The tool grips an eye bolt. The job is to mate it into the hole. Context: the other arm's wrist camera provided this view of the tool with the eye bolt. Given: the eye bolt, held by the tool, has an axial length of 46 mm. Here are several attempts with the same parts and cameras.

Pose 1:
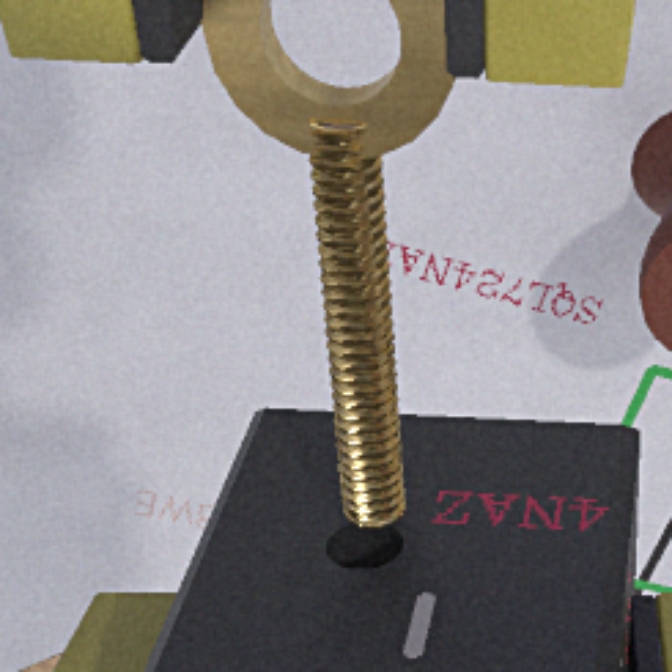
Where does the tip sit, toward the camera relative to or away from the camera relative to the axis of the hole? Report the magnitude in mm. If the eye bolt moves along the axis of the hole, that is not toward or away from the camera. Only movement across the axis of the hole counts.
away, 3 mm
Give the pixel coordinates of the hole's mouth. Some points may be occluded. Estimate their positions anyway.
x=364, y=545
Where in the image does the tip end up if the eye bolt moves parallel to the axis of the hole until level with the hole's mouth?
x=375, y=520
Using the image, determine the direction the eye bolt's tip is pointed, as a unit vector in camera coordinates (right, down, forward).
[-0.01, 0.73, 0.68]

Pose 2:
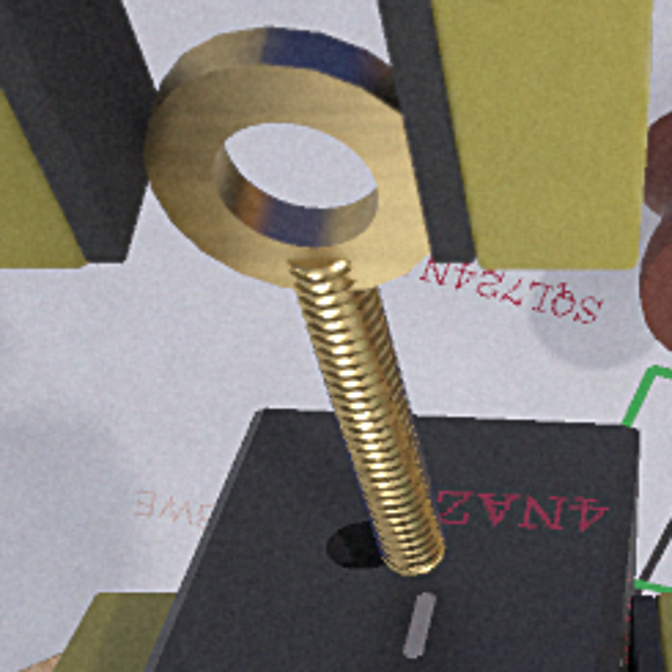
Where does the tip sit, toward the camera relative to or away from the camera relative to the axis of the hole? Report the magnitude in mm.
toward, 4 mm
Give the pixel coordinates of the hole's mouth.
x=364, y=545
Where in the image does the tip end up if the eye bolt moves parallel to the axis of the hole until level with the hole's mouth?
x=416, y=575
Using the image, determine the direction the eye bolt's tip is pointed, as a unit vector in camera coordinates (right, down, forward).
[0.09, 0.48, 0.87]

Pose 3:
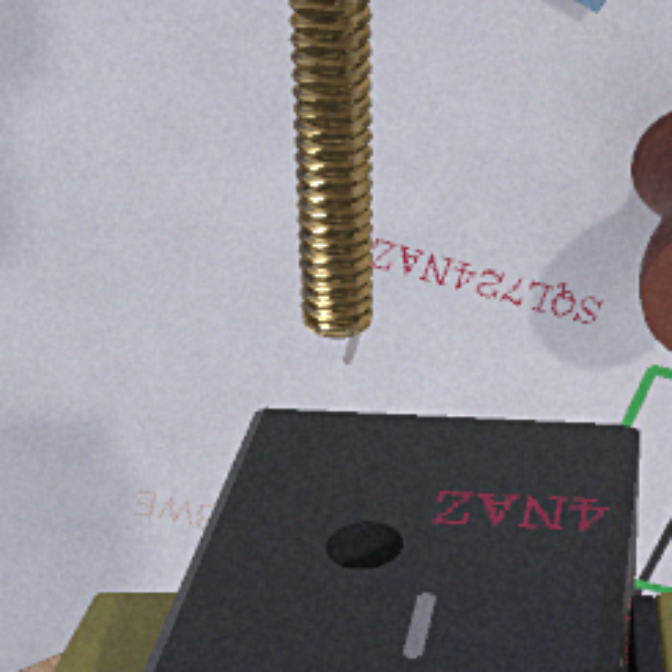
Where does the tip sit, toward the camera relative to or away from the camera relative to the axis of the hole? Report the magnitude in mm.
0 mm
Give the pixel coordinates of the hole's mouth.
x=364, y=545
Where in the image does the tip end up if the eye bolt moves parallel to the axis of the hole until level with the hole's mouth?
x=364, y=546
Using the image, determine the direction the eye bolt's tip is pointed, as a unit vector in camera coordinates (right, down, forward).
[-0.07, 0.71, 0.70]
